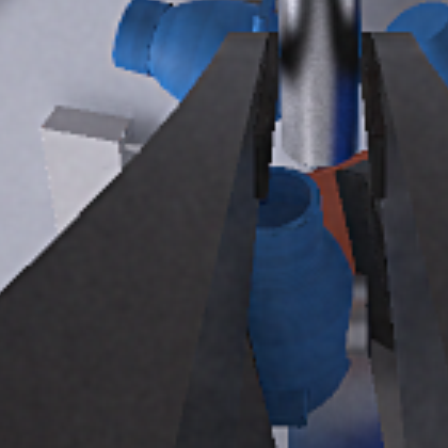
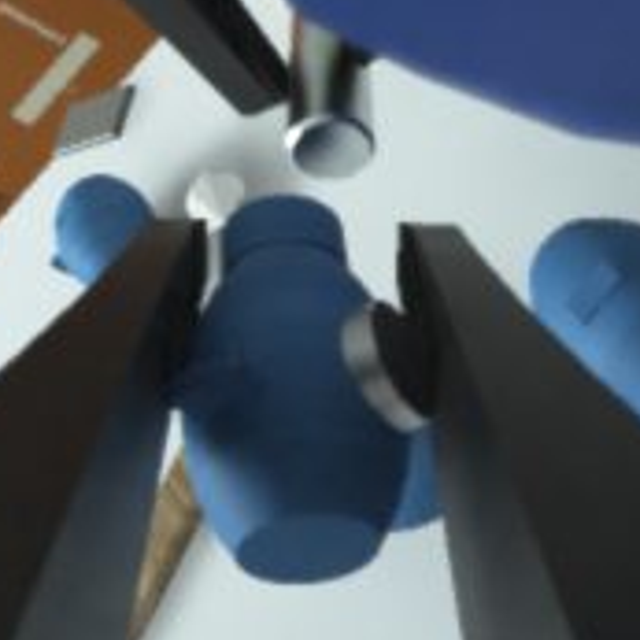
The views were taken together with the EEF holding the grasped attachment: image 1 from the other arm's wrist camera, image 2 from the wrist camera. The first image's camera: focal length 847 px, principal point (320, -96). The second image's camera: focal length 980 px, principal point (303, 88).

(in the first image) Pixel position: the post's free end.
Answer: (320, 146)
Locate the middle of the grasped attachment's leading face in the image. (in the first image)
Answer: (270, 199)
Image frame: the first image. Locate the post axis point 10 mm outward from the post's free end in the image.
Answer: (321, 197)
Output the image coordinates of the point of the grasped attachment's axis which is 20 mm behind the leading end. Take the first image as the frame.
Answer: (282, 287)
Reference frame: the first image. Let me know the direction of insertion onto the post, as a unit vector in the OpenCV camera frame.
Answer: [-0.01, -0.94, -0.33]
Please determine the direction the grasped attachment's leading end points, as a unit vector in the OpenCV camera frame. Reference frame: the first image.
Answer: [-0.08, -0.92, -0.38]
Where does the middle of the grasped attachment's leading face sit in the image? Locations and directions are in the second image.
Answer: (281, 236)
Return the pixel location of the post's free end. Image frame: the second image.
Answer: (330, 151)
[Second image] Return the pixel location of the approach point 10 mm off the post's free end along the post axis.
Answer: (331, 202)
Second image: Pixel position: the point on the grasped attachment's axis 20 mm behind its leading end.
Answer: (292, 360)
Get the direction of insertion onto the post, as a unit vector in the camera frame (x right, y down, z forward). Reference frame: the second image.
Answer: [0.01, -0.63, 0.78]
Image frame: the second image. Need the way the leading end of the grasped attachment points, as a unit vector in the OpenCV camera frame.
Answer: [-0.08, -0.63, 0.77]
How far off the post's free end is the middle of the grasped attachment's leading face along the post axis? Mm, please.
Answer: 11.2 mm
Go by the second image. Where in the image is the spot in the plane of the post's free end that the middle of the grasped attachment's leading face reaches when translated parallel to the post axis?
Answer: (284, 179)
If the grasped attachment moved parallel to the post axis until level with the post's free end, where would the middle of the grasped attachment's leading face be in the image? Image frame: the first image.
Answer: (268, 143)
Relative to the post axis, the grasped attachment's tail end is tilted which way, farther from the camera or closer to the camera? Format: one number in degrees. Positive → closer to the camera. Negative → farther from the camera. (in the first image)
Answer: -3
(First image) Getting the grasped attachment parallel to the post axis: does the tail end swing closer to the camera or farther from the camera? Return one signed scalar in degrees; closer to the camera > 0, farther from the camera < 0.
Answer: 3
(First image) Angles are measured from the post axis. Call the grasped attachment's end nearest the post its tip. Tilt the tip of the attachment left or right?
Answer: Right
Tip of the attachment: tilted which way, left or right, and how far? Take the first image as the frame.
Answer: 4° to the left
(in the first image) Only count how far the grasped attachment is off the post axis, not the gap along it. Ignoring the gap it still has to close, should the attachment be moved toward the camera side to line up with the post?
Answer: Yes
